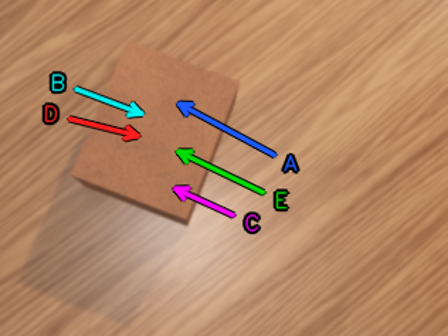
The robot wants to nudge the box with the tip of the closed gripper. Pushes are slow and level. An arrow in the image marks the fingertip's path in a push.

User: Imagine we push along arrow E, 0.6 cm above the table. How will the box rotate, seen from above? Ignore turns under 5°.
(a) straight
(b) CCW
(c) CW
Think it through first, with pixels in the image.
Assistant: The push goes from (262, 192) to (178, 151).
In the image, it goes mostly left.
The center of mass is at (158, 136). Projected to the push's height, it's at (160, 143).
The push's line passes through the center of mass.
Pushing left, through the center of mass, slides it with almost no turn.
Answer: a
